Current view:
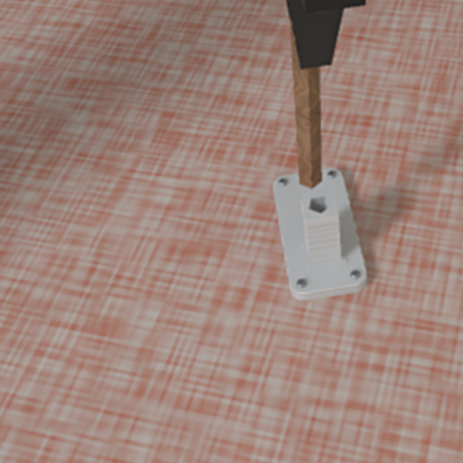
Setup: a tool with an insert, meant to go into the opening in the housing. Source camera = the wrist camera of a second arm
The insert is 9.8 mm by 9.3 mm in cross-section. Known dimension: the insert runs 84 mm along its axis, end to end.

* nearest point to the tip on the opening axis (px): [317, 179]
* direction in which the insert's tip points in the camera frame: [0.01, 0.54, 0.84]
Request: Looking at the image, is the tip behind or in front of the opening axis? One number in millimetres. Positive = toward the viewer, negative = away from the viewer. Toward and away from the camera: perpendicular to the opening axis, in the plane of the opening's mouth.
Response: +0.4
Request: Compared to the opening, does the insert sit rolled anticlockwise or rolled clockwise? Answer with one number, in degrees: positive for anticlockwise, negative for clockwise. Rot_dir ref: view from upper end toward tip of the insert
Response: 0
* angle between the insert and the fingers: 3°
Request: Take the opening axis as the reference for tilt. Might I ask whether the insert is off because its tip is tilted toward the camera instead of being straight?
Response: No
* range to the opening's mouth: 34.4 cm
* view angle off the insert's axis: 41°
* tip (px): [310, 180]
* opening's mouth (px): [319, 204]
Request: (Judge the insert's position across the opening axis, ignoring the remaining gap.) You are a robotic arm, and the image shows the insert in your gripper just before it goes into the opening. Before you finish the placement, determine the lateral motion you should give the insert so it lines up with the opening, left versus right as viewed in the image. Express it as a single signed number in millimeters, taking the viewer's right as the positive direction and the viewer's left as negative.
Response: +3.0 mm
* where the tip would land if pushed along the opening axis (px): [312, 205]
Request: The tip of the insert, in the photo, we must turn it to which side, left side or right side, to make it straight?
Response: right
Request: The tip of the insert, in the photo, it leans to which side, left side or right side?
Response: left
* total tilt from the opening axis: 3°
